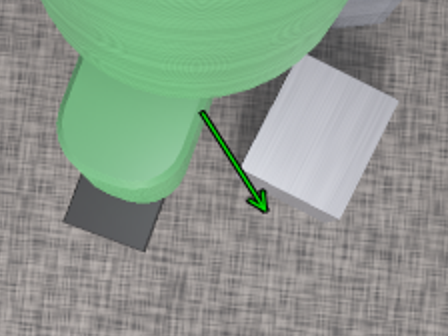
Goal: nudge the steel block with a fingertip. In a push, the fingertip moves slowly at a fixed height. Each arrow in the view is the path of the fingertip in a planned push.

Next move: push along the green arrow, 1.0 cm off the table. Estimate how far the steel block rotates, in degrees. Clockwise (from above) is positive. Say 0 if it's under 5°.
-33
